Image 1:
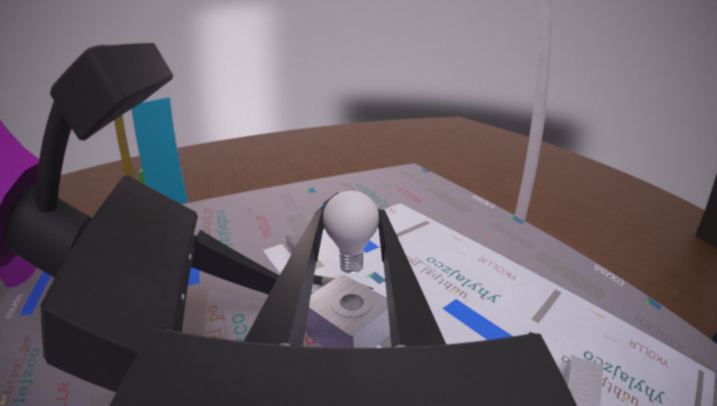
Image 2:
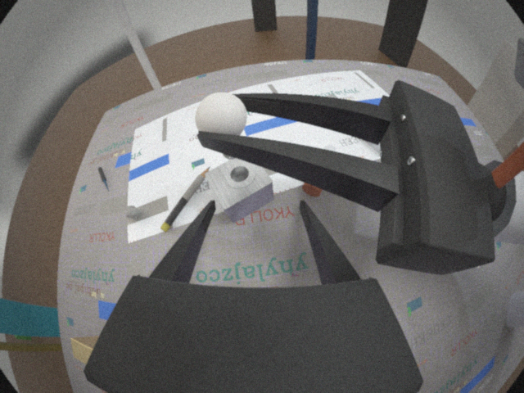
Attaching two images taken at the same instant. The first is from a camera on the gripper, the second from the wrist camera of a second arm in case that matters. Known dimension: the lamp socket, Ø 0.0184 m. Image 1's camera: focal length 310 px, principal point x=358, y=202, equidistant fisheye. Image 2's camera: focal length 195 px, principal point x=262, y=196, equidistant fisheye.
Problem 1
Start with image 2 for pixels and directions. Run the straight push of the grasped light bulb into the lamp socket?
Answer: Yes. It's lined up and straight, so guide it straight in.
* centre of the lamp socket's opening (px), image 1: x=351, y=301
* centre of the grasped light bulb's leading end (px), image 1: x=351, y=267
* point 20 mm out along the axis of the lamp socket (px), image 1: x=351, y=281
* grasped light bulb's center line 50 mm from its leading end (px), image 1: x=350, y=201
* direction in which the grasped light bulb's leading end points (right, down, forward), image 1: [0.00, 0.90, 0.43]
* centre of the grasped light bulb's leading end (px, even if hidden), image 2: x=232, y=152
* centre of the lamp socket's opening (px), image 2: x=239, y=173
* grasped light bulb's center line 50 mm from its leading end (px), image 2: x=216, y=104
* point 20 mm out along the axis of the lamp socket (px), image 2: x=235, y=161
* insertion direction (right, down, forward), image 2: [0.08, 0.43, 0.90]
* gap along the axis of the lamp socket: 33.2 mm
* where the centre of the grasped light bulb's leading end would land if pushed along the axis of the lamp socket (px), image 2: x=239, y=173
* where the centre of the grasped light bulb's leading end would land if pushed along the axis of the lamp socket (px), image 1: x=352, y=301
